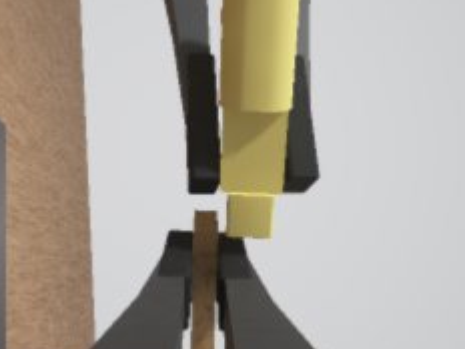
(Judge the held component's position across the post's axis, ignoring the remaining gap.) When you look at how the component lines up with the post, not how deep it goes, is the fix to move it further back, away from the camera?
Yes
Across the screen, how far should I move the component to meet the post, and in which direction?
10.7 mm to the left
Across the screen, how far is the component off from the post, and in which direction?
10.7 mm to the right
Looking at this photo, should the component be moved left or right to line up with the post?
It should be moved left.
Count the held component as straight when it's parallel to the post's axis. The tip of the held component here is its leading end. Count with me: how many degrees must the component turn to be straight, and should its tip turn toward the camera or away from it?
2 degrees, toward the camera.
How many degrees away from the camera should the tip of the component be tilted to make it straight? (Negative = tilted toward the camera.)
-2°
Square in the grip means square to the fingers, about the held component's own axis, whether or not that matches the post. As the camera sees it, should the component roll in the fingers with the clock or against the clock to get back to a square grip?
against the clock
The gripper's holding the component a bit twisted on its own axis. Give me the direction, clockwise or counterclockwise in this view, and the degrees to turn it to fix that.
Counterclockwise, 10°
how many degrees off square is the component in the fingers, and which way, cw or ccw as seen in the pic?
10° cw
